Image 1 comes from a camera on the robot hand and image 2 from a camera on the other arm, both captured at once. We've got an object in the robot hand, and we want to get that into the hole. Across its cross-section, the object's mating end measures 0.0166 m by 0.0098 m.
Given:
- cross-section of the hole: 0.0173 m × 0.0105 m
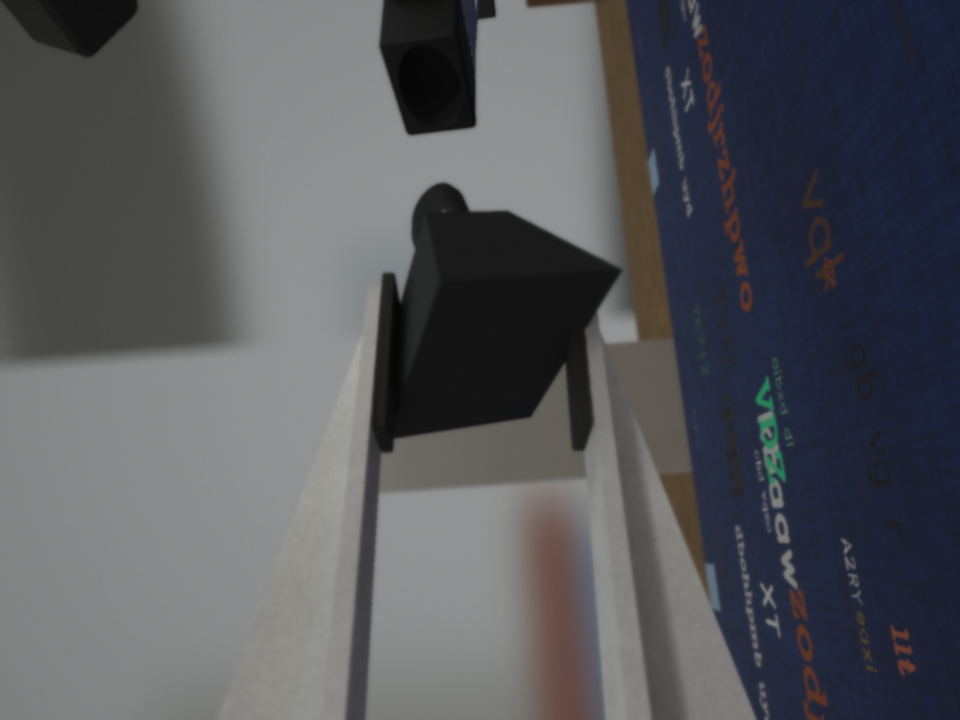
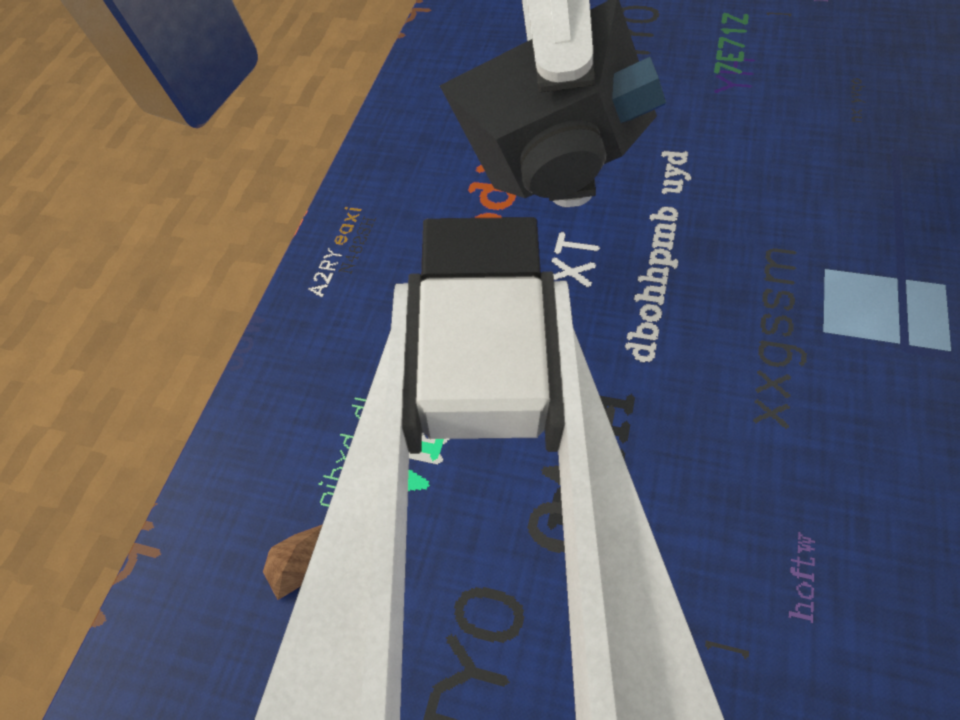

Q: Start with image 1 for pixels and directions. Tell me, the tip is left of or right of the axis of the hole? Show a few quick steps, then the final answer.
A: Tip at (434, 212), hole at (430, 89)
Gap along the axis ≈ 13.2 mm
Pushed straight in, it lands at (436, 159)
Its miss has a component of 7.9 px right
Scale that way ≈ 5.53 px/mm
Offset = 7.9 / 5.53 = 1.4 mm
=> right
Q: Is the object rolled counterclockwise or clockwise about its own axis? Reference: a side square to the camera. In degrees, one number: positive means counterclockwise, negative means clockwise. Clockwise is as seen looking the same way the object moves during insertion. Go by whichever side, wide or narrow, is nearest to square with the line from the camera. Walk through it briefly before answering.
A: Across its tip, its midline runs from (413, 212) to (455, 211)
Square to the camera, that would run from (413, 220) to (455, 203)
So it's rolled about 28° clockwise
=> -28
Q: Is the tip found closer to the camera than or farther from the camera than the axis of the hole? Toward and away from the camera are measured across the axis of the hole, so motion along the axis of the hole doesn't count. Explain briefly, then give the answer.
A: Image 1: tip at (434, 212), hole at (430, 89)
Image 2: tip at (565, 175), hole at (480, 240)
Let g be the gap along the axis, d the offset away from image 1's camera, and s the offset to the right in image 1
s ≈ 1.4 mm
In image 1 it looks 20.9 mm out along the axis: 0.64 g + 0.77 d - 0.01 s = 20.9
In image 2 it looks 16.1 mm across the axis (right is positive): 0.97 d + 0.23 s = 16.1
Solving: g = 13.1 mm, d = 16.3 mm
=> farther
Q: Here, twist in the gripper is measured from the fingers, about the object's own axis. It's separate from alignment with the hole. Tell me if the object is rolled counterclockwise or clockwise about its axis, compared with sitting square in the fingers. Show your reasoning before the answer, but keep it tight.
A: Across its tip, its midline runs from (413, 212) to (455, 211)
Square in the fingers, that would run from (412, 217) to (455, 207)
So it's rolled about 17° clockwise
=> clockwise
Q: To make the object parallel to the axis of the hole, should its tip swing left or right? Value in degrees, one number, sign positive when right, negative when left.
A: 17
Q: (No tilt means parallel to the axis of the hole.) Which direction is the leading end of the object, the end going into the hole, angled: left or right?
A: left
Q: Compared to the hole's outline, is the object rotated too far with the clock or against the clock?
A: with
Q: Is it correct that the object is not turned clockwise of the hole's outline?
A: No
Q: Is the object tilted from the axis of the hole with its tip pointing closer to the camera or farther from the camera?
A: farther
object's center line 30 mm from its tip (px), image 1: (486, 343)
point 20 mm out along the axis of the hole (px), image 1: (427, 176)
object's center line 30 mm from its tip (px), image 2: (551, 108)
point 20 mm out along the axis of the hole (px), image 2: (479, 159)
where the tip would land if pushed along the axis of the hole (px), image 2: (570, 230)
